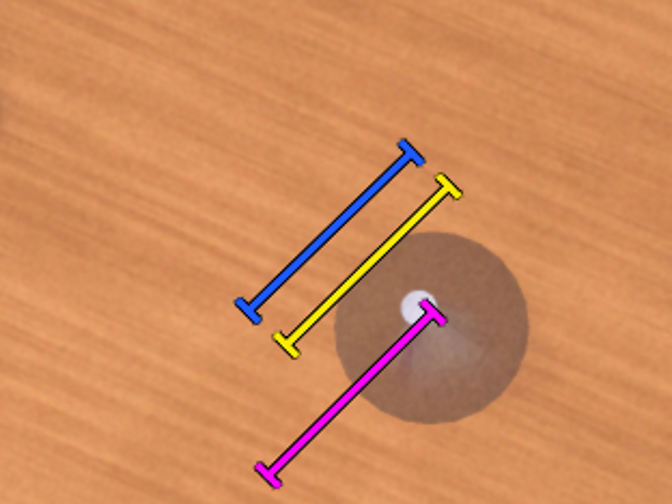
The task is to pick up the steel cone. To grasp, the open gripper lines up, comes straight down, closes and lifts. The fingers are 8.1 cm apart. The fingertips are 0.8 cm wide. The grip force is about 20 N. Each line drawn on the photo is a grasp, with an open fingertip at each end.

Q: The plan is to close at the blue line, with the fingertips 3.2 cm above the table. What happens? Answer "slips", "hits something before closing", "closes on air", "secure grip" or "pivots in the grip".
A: closes on air
